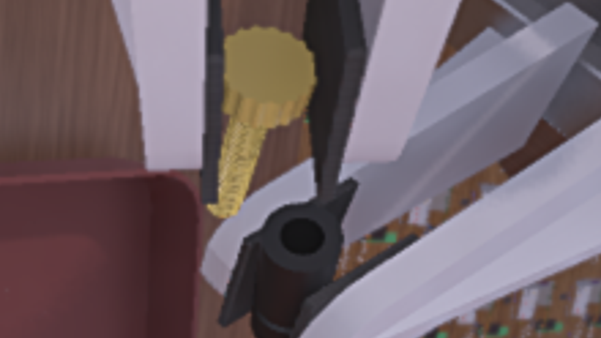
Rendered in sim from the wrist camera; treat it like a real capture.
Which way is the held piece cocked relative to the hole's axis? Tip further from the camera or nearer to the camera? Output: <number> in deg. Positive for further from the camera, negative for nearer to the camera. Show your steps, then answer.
If it were straight, the held piece would be seen about 34° from end-on
It's seen about 36° from end-on
Its rear end leans 36 - 34 = 2° further from the camera, so its tip points nearer to the camera
So: -2

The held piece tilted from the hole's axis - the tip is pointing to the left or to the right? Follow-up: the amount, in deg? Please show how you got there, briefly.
Tip at (223, 204)
20 mm back along its center line: (260, 85)
If it were straight, that would be at (230, 85)
The difference has a component of 30.2 px to the right
At about 10.51 px/mm, that's 30.2 / 10.51 = 2.9 mm
Its rear end leans asin(2.9 / 20) = 8° that way, so its tip points to the left
So: Left, 8 degrees
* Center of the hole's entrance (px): (302, 236)
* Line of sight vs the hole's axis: 33 degrees
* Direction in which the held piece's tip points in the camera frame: [-0.09, 0.46, 0.88]

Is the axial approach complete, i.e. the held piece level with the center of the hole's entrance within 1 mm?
No
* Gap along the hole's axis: 6.7 mm
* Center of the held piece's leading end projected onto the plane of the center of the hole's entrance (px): (221, 236)
